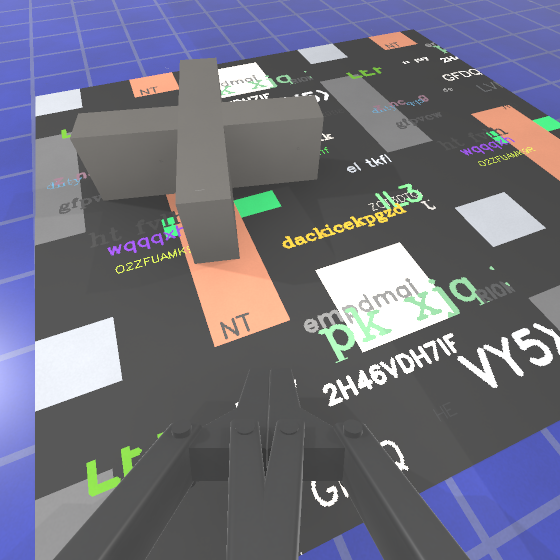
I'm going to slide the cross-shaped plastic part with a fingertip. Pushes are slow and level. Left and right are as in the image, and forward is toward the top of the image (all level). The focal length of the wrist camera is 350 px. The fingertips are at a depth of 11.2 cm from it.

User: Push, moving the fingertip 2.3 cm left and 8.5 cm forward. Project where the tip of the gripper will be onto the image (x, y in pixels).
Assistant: (223, 201)

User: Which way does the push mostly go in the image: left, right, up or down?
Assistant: up

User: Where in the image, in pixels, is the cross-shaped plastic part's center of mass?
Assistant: (206, 149)

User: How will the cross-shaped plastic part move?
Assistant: It slides along with almost no turn.

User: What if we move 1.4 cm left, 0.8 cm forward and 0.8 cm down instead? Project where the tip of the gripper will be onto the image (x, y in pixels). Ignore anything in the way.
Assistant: (231, 366)
